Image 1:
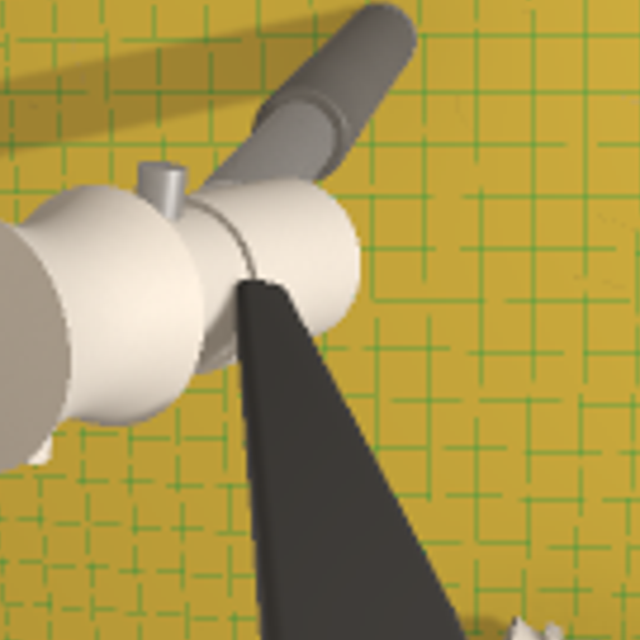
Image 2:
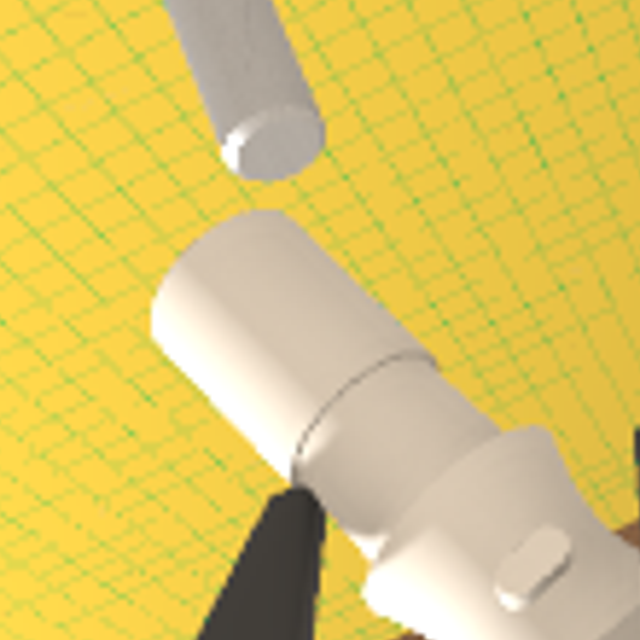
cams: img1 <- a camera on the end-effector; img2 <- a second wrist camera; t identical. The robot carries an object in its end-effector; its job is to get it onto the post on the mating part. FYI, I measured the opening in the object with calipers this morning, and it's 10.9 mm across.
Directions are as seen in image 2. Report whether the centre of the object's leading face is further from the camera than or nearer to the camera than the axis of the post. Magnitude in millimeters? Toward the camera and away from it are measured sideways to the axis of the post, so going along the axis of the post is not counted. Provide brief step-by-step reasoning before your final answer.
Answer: Image 2: leading end at (224, 280), post at (278, 151)
Image 1: leading end at (289, 258), post at (224, 226)
Let g be the gap along the axis, d the offset away from image 2's camera, and s the offset to the right in image 2
s ≈ -9.6 mm
In image 2 it looks 9.6 mm out along the axis: 0.76 g + 0.64 d + 0.02 s = 9.6
In image 1 it looks -1.9 mm out along the axis: 0.32 g - 0.82 d + 0.47 s = -1.9
Solving: g = 11.7 mm, d = 1.4 mm
Answer: 1.4 mm further
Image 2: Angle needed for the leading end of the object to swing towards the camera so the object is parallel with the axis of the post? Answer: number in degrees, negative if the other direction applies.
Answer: -3
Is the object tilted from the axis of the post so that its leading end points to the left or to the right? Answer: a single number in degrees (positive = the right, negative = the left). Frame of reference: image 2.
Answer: -21
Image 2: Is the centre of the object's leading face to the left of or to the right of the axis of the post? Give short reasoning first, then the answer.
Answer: Leading end at (224, 280), post at (278, 151)
Gap along the axis ≈ 11.6 mm
Pushed straight on, it lands at (192, 192)
Its miss has a component of 96.2 px to the left
Scale that way ≈ 10.03 px/mm
Offset = 96.2 / 10.03 = 9.6 mm
Answer: Left
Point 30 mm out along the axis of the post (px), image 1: (162, 301)
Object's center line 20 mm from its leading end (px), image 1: (190, 284)
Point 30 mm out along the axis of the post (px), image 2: (375, 386)
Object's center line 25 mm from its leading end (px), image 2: (389, 448)
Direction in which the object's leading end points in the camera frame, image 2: [-0.67, -0.64, 0.38]
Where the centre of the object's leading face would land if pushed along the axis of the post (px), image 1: (306, 231)
